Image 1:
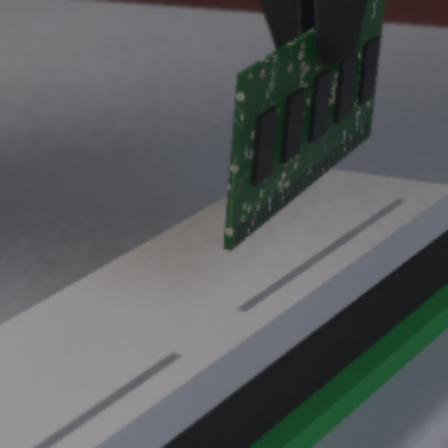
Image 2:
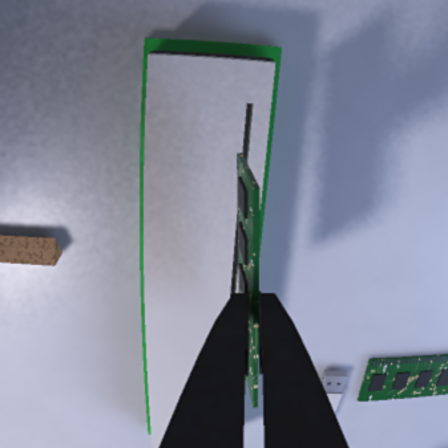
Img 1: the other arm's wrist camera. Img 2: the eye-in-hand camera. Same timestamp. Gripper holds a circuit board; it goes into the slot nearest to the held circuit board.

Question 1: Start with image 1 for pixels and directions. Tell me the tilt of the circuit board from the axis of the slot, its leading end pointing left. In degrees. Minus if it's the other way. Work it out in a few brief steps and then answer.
Leading end at [303, 188]
20 mm back along its center line: [313, 85]
If it were straight, that would be at [305, 84]
The difference has a component of 8.2 px right
At about 5.54 px/mm, that's 8.2 / 5.54 = 1.5 mm
Its back end leans asin(1.5 / 20) = 4° that way, so its leading end points left
Final answer: +4

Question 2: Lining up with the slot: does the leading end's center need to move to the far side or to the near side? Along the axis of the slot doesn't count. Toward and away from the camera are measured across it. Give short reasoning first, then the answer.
Image 1: leading end at [303, 188], slot at [328, 250]
Image 2: leading end at [240, 261], slot at [240, 208]
Let g be the gap along the axis, d the offset away from image 1's camera, and s the offset to the right in image 1
s ≈ -5.0 mm
In image 1 it looks 11.5 mm out along the axis: 0.94 g + 0.33 d = 11.5
In image 2 it looks 17.2 mm out along the axis: 0.38 g - 0.9 d - 0.2 s = 17.2
Solving: g = 16.2 mm, d = -11.2 mm
Final answer: Far side

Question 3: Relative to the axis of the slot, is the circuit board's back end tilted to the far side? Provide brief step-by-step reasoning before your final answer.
Leading end at [303, 188]
20 mm back along its center line: [313, 85]
If it were straight, that would be at [305, 84]
The difference has a component of 1.0 px to the near side
At about 1.3 px/mm, that's 1.0 / 1.3 = 0.8 mm
Its back end leans asin(0.8 / 20) = 2° that way, so its leading end points to the far side
Final answer: No

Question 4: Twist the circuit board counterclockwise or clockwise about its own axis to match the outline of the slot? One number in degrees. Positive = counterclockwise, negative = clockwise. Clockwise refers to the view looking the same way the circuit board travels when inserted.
-5

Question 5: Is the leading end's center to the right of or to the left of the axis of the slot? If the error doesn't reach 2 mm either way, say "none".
Left

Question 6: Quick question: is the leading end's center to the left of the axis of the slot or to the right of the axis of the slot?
Left
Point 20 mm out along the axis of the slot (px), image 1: [330, 152]
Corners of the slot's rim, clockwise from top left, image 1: [237, 307], [396, 199], [405, 201], [248, 309]
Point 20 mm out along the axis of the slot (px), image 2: [243, 232]
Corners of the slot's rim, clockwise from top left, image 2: [246, 106], [253, 106], [235, 296], [230, 296]
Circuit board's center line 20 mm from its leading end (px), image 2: [249, 294]
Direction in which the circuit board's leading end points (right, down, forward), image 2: [-0.16, -0.39, 0.91]
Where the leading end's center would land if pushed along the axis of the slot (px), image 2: [238, 240]
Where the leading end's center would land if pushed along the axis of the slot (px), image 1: [302, 268]

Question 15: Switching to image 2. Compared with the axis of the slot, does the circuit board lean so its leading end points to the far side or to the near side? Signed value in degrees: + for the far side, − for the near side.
-1
